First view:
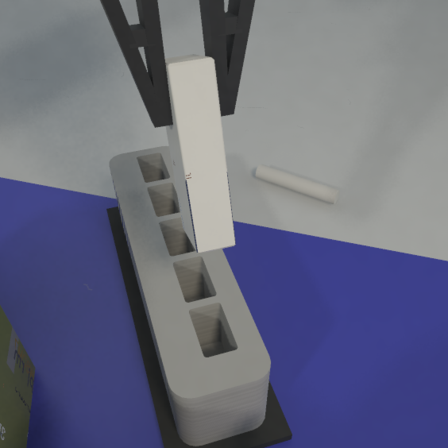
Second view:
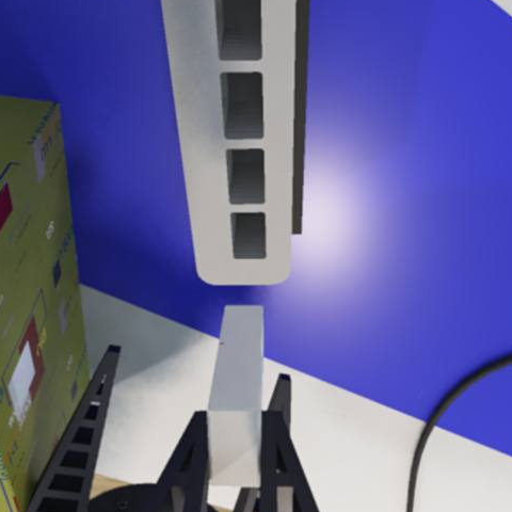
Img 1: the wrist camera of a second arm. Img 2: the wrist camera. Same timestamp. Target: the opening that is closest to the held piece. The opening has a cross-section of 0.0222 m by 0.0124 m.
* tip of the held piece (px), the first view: [208, 237]
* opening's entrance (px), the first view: [212, 328]
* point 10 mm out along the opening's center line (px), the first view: [211, 311]
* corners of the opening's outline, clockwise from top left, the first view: [188, 309], [220, 301], [238, 349], [204, 358]
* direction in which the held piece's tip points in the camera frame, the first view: [0.12, 0.87, 0.48]
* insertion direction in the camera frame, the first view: [0.01, 0.66, 0.76]
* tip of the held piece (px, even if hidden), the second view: [244, 336]
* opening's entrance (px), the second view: [248, 236]
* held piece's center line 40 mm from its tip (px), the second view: [236, 426]
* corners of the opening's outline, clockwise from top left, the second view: [229, 212], [265, 211], [266, 258], [233, 259]
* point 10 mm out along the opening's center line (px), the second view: [248, 255]
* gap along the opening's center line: 45.3 mm
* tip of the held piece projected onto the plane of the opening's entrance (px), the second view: [248, 236]
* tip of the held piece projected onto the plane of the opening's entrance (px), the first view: [212, 329]
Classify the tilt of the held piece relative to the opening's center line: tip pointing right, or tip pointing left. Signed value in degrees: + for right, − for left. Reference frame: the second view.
1.4
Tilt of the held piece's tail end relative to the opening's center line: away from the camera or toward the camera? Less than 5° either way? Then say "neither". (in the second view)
toward
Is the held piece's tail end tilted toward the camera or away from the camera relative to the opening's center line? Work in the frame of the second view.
toward
